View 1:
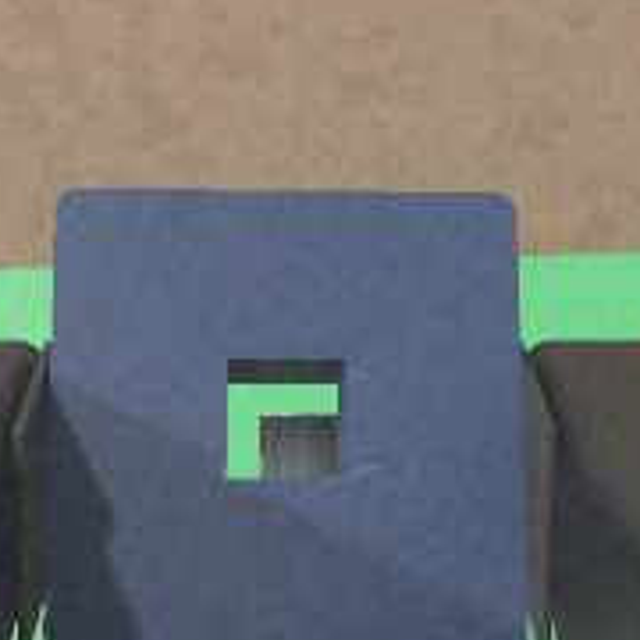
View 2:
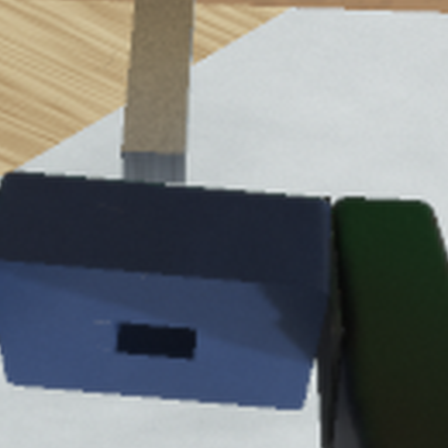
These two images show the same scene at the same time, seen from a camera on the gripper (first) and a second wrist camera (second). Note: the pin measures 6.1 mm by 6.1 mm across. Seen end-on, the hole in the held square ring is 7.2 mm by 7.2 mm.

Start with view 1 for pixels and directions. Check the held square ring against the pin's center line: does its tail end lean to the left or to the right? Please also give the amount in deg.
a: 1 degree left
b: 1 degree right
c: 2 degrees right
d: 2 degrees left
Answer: c

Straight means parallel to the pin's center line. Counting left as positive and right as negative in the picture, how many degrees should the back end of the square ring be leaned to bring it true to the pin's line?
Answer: 2°

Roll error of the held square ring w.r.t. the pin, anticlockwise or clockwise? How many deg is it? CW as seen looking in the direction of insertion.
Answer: 1 degree clockwise

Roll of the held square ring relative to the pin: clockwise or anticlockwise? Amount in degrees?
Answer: 1 degree clockwise

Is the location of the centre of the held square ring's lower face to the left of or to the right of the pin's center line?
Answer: Left
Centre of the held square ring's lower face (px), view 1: [281, 439]
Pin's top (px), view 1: [305, 459]
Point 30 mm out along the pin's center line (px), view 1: [310, 376]
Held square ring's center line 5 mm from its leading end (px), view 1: [284, 426]
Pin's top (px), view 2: [153, 167]
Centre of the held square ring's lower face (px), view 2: [164, 253]
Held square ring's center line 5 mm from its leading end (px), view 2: [158, 307]
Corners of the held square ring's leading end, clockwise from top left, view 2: [0, 167], [332, 196], [306, 326], [20, 301]
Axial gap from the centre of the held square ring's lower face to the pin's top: 8.4 mm
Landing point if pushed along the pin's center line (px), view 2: [170, 168]
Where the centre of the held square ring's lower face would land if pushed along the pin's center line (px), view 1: [282, 459]
